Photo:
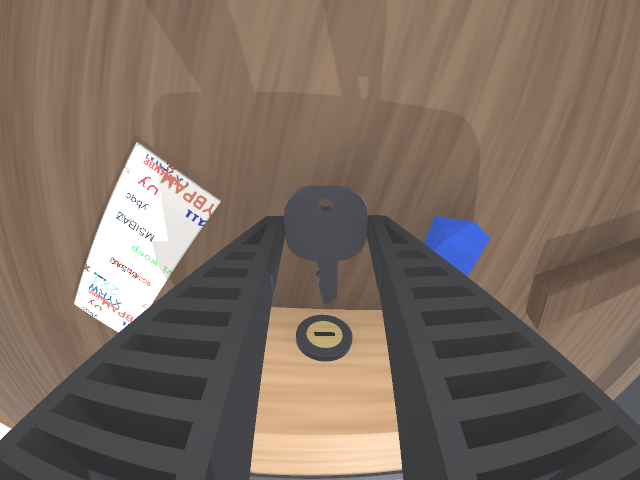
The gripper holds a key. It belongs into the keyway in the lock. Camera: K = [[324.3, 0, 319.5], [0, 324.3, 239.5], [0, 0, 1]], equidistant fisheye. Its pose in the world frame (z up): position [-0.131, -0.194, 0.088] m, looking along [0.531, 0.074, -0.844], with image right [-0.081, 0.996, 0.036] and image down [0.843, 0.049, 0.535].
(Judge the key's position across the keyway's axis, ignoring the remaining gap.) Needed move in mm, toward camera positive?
4.7 mm

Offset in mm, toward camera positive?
-4.7 mm

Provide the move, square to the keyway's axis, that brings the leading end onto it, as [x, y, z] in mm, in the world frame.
[0.0, 0.3, 4.7]

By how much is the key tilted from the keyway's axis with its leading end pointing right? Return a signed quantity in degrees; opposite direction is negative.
6

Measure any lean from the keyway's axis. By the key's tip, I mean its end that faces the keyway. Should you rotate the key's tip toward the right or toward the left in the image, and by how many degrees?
Toward the left, 6°

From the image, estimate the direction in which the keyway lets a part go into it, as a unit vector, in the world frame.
[1.00, 0.00, 0.00]

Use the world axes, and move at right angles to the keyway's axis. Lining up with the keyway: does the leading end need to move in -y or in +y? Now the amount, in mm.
+y, 0.3 mm

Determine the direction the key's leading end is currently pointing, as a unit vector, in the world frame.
[1.00, 0.10, 0.01]

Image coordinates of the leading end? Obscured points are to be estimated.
[326, 301]

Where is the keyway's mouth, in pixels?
[324, 334]

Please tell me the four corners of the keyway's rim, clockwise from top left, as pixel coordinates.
[314, 331], [334, 332], [335, 336], [314, 335]

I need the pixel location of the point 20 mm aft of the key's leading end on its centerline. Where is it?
[326, 256]

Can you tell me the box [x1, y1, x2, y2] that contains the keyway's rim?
[314, 331, 335, 336]

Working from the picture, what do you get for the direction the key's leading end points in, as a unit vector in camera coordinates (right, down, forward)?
[0.01, 0.85, 0.53]

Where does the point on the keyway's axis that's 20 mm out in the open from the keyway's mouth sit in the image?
[329, 295]

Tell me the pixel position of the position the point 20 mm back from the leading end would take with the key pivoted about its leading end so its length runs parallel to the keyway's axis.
[331, 256]

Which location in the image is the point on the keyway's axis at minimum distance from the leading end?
[327, 310]

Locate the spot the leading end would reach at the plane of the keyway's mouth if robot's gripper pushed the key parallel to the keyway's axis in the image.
[323, 324]

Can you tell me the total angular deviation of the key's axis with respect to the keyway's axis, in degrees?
6°
